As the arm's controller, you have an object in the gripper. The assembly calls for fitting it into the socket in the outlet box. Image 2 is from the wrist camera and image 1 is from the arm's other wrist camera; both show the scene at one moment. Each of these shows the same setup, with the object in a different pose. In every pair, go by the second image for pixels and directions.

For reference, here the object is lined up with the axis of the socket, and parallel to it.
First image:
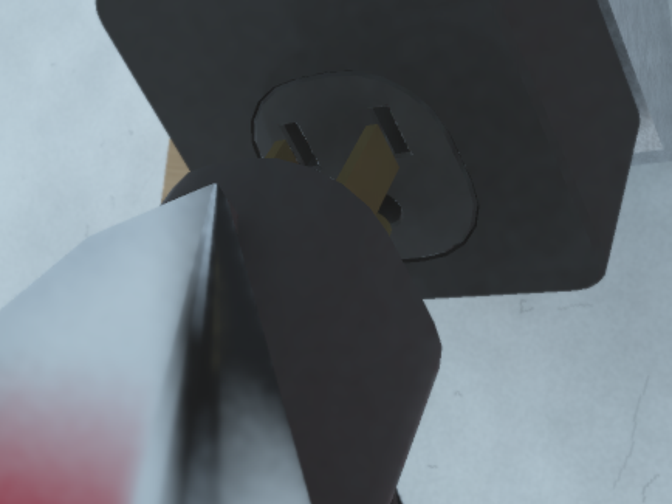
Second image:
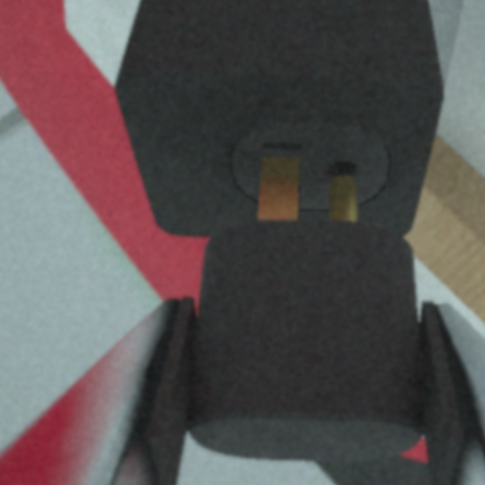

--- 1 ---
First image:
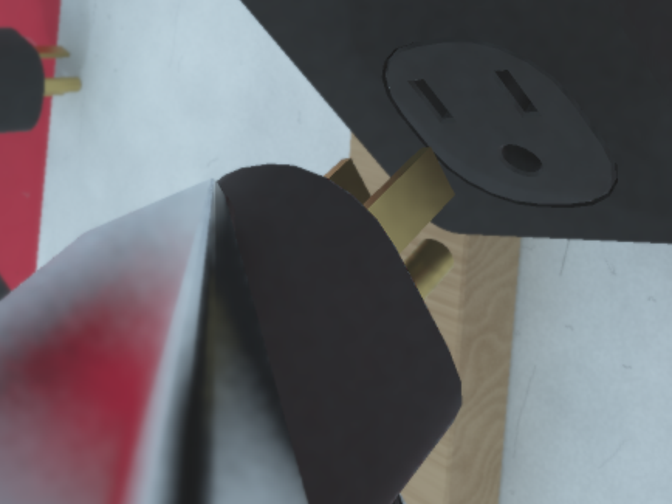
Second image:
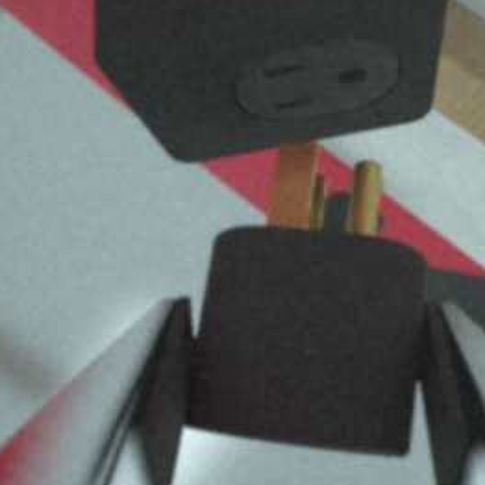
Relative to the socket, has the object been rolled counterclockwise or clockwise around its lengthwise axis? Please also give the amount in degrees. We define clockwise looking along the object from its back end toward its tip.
Counterclockwise, 2°

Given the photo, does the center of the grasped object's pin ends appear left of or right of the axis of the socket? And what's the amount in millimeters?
Right, 0.2 mm

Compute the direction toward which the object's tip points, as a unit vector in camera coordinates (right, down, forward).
[0.13, -0.90, 0.41]

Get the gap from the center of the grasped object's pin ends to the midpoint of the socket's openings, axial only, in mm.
12.8 mm
